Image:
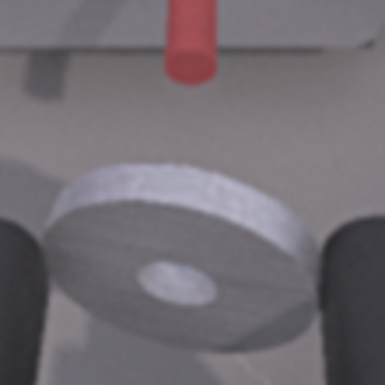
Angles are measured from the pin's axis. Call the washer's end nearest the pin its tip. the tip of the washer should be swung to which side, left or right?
left
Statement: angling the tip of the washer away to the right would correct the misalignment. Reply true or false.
false
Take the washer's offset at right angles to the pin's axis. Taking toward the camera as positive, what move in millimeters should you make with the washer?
2.4 mm
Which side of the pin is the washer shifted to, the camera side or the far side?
The far side, 2.4 mm.
